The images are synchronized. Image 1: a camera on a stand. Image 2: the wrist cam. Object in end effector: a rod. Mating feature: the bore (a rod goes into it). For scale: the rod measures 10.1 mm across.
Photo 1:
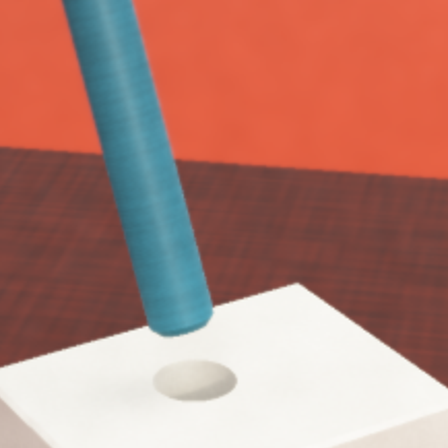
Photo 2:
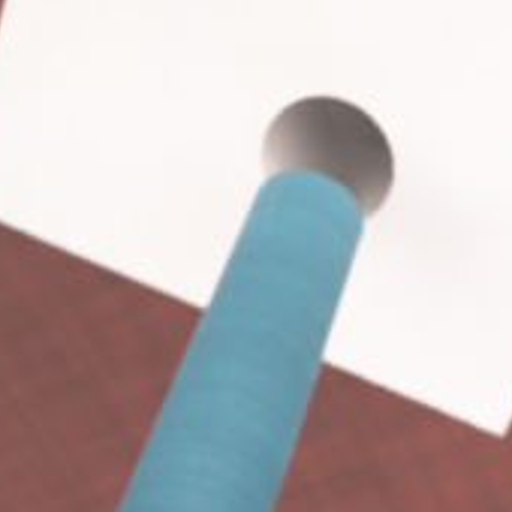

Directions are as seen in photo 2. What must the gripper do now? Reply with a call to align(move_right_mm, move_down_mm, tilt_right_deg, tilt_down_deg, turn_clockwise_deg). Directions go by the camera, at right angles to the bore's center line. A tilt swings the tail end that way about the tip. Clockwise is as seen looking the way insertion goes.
align(0.0, -1.8, 4, -20, 0)

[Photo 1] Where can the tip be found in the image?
(184,329)

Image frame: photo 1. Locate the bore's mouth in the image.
(194,380)

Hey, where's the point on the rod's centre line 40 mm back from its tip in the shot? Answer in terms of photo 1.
(116,73)

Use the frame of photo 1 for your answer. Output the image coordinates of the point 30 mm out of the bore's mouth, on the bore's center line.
(192,201)

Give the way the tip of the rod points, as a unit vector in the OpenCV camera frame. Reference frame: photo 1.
[0.25, 0.95, 0.18]

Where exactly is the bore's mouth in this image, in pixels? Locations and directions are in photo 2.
(327,163)

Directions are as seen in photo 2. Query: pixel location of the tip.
(312,207)

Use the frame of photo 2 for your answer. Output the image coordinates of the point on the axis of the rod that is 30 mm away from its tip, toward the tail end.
(221,449)

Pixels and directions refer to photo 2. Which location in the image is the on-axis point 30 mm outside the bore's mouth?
(252,267)

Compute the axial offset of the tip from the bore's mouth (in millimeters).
8.3 mm

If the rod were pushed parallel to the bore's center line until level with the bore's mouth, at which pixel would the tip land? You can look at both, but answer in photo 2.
(329,182)

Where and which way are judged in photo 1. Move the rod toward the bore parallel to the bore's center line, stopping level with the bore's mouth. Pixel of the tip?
(184,377)

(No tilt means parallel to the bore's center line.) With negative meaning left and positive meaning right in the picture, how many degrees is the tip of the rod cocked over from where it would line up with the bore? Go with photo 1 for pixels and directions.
14°

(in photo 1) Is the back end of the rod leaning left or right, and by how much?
Left, 14°
